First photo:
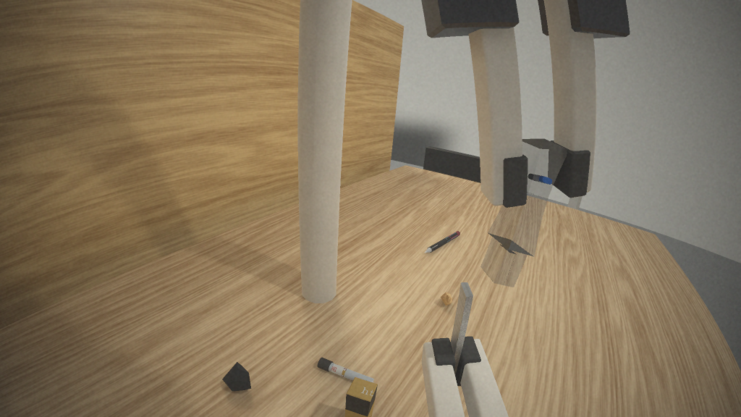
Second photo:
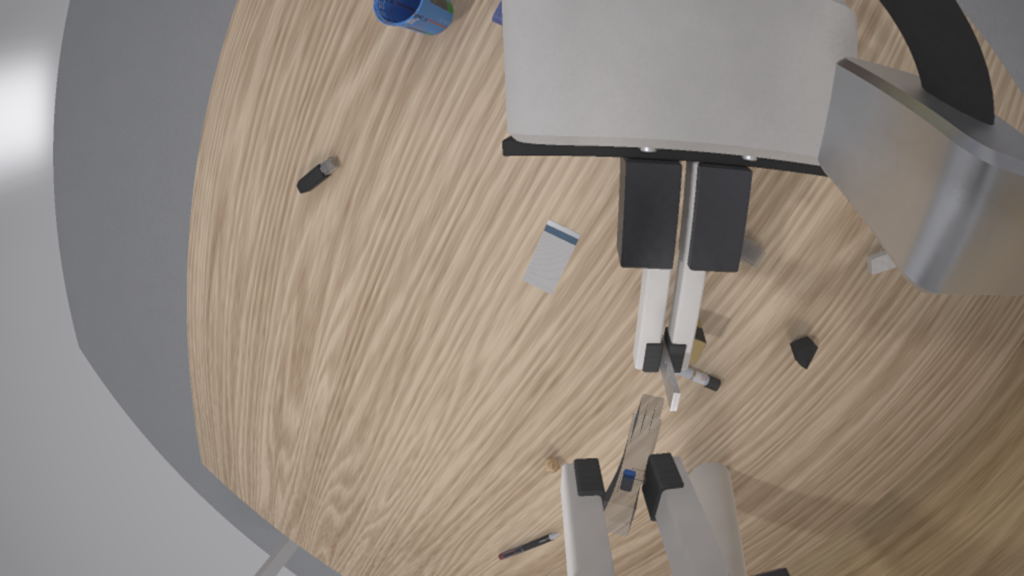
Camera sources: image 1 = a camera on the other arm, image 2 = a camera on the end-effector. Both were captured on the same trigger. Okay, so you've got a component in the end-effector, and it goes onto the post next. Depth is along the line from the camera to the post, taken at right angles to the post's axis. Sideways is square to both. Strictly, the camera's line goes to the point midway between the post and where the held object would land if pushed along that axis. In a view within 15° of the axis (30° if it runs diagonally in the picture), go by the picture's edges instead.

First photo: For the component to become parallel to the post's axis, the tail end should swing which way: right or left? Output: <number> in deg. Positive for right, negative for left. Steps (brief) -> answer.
Leading end at (496, 277)
30 mm back along its center line: (527, 191)
If it were straight, that would be at (510, 191)
The difference has a component of 19.3 px right
At about 3.11 px/mm, that's 19.3 / 3.11 = 6.2 mm
Its tail end leans asin(6.2 / 30) = 12° that way, so its leading end points left
Answer: -12
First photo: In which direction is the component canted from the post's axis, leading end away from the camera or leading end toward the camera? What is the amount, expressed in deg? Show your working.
If it were straight, the component would be seen about 58° from end-on
It's seen about 74° from end-on
Its tail end leans 74 - 58 = 16° away from the camera, so its leading end points toward the camera
Answer: 16° toward
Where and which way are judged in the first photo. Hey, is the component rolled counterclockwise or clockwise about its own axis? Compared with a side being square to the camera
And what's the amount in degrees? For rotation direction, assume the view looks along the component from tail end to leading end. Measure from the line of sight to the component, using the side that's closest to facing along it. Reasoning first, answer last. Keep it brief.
Across its leading end, its midline runs from (486, 274) to (506, 279)
Square to the camera, that would run from (485, 272) to (507, 281)
So it's rolled about 30° counterclockwise
Answer: 30° counterclockwise
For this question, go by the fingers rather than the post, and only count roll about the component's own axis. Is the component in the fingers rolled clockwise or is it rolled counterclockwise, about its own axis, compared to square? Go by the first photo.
Counterclockwise
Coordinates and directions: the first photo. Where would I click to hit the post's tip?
(466, 289)
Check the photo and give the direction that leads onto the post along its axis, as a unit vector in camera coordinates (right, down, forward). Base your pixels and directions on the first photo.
[0.02, 0.94, 0.35]
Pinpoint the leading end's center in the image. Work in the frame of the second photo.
(651, 408)
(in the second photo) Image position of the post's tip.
(675, 402)
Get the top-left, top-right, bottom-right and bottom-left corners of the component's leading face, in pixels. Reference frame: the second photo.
(642, 392), (665, 397), (658, 423), (638, 418)
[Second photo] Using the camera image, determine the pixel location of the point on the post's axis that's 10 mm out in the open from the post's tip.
(679, 419)
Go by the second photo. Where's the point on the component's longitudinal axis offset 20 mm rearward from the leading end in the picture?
(638, 451)
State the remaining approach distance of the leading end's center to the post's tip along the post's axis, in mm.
4.6 mm
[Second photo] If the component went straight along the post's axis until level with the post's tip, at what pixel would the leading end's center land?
(649, 400)
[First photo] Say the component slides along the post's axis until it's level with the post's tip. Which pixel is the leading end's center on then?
(494, 288)
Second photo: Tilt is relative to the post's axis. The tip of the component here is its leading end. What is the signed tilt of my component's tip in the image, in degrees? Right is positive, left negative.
19°
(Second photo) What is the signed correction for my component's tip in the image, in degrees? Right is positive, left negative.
-19°
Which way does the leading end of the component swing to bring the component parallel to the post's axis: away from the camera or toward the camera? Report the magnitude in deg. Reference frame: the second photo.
3° away
